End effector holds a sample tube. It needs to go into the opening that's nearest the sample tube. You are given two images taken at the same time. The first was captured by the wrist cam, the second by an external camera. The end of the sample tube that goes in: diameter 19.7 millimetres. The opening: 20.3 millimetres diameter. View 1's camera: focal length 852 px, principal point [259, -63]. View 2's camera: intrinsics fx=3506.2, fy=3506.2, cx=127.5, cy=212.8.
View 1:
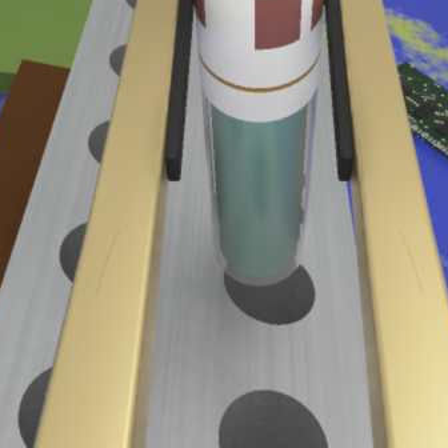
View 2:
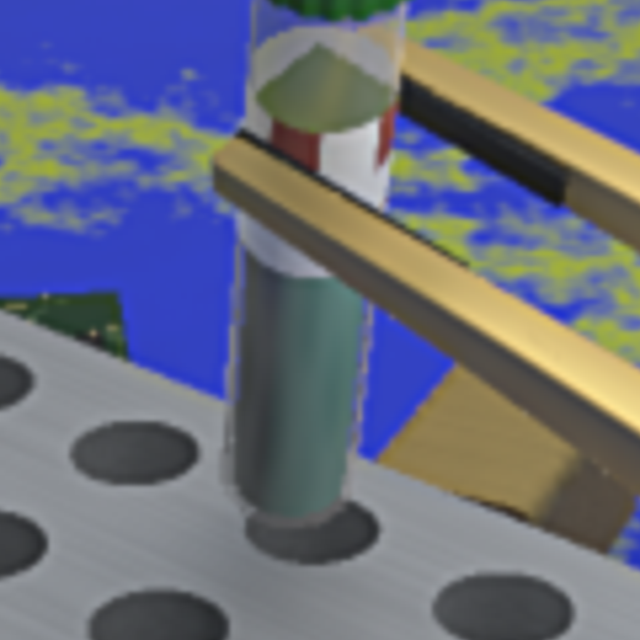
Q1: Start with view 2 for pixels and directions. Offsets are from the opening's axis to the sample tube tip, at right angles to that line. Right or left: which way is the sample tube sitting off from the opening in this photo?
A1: left

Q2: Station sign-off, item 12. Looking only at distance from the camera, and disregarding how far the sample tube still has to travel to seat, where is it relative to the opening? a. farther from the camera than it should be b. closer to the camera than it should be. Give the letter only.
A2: b

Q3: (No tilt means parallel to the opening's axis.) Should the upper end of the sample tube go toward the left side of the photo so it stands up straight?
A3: Yes

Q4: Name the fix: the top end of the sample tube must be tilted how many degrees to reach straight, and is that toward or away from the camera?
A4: 21 degrees away from the camera

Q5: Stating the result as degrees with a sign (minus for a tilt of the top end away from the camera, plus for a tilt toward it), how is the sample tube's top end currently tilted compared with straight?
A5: +21°
